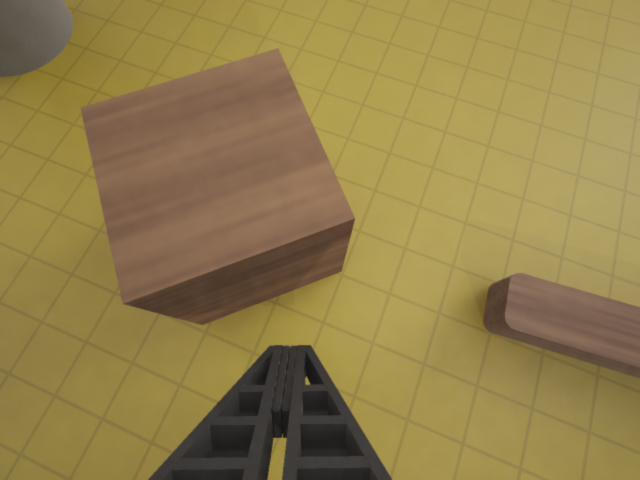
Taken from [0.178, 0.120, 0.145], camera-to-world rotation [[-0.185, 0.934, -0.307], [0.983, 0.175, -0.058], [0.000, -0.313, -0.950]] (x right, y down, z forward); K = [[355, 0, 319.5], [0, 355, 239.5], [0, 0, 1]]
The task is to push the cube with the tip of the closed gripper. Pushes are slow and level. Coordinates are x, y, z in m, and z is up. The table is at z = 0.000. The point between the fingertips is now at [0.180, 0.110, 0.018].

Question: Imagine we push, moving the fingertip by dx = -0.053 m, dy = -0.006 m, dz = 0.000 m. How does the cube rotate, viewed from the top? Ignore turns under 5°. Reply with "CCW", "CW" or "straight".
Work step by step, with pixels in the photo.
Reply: The push goes from [290, 356] to [303, 211].
In the photo, it goes mostly up.
The center of mass is at [235, 204]. Projected to the push's height, it's at [242, 217].
The push's line passes right of the center of mass.
Pushing up, right of the center of mass, turns it counterclockwise.
Answer: CCW
